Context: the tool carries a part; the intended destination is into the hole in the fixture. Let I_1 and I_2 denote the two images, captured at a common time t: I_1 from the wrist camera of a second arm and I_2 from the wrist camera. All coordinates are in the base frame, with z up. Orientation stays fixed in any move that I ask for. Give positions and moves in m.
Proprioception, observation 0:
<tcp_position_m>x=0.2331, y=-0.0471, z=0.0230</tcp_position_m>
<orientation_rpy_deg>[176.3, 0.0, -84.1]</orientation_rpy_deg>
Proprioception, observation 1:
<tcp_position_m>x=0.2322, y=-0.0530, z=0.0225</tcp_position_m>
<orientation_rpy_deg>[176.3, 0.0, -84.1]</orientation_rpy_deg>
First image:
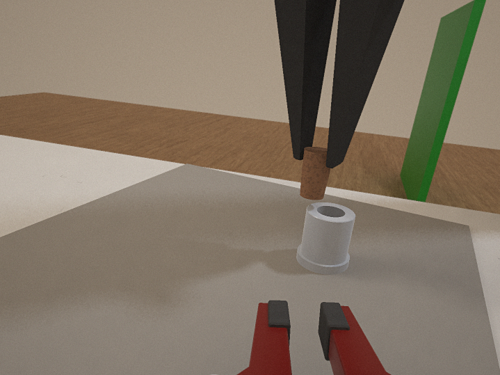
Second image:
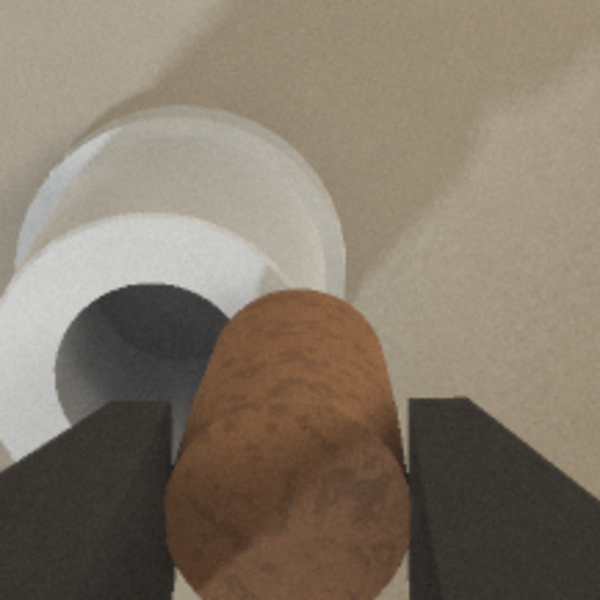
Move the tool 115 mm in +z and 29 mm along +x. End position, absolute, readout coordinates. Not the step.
x=0.2612, y=-0.0530, z=0.1375
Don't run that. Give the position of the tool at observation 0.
x=0.2331, y=-0.0471, z=0.0230
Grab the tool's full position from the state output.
x=0.2322, y=-0.0530, z=0.0225
